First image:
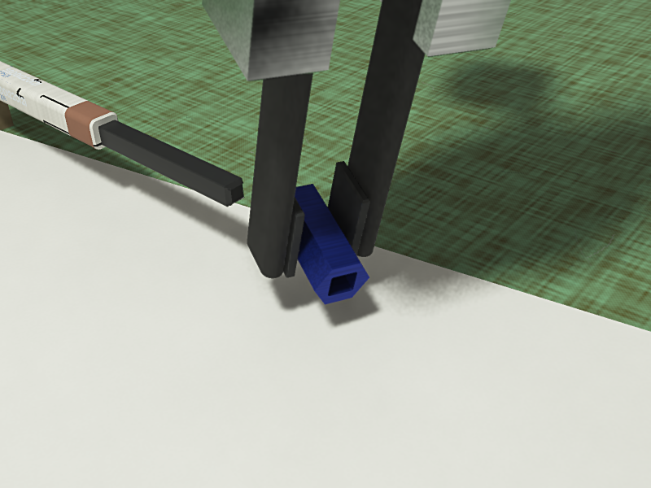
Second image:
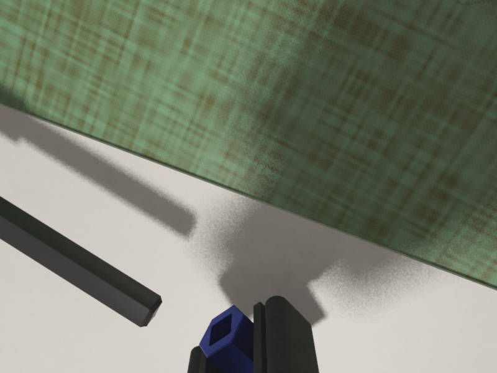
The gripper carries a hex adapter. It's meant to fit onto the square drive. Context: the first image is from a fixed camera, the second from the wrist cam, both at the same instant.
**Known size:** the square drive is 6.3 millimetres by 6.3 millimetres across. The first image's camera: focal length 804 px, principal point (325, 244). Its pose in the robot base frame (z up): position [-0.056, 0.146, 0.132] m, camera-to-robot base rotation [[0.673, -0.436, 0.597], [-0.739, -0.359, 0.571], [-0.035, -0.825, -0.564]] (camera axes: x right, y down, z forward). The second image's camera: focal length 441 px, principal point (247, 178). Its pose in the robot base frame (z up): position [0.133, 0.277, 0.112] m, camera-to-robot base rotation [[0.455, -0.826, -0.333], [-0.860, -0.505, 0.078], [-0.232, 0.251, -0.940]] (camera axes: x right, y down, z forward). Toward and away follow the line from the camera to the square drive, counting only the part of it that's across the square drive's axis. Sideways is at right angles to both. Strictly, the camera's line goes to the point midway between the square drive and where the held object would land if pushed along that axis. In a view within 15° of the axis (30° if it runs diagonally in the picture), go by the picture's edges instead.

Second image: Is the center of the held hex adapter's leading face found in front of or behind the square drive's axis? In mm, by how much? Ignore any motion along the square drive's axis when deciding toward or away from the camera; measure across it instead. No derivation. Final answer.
4.0 mm in front

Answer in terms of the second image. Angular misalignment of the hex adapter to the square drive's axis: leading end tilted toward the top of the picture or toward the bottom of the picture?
Up

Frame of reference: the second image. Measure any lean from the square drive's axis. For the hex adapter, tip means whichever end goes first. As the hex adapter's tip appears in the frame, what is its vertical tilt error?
Tip tilted up

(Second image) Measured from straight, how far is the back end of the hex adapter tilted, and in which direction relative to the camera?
27°, away from the camera

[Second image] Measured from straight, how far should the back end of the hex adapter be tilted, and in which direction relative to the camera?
27°, toward the camera

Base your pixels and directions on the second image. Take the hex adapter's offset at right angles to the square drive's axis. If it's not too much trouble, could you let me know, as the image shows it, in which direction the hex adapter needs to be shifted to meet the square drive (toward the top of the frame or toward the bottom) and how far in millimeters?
Toward the bottom of the frame, 4.9 mm

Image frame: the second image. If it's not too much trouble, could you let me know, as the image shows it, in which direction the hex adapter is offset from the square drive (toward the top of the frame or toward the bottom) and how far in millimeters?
Toward the top of the frame, 4.9 mm

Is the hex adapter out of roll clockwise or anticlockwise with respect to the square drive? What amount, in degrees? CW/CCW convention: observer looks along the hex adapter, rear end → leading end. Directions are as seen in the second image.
1° clockwise

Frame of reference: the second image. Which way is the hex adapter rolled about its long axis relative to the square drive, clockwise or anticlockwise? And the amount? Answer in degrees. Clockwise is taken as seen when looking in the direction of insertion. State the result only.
1° clockwise

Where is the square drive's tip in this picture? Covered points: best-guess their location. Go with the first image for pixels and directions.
(237, 193)

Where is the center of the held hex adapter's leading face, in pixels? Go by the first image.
(296, 203)

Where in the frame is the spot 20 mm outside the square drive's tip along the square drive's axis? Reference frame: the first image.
(291, 219)

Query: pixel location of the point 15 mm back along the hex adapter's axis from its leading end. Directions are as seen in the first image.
(319, 244)

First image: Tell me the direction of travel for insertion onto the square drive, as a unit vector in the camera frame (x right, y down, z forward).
[-0.74, -0.36, 0.57]

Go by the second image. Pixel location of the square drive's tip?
(154, 313)

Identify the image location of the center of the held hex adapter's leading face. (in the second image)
(220, 329)

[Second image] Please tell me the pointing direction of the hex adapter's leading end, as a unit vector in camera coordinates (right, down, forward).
[-0.64, -0.71, -0.30]

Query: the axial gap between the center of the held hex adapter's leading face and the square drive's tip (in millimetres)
15.6

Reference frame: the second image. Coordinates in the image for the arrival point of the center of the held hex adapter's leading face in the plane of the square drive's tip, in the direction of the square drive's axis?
(164, 294)

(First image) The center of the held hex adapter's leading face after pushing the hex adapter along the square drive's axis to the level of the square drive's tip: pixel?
(254, 184)
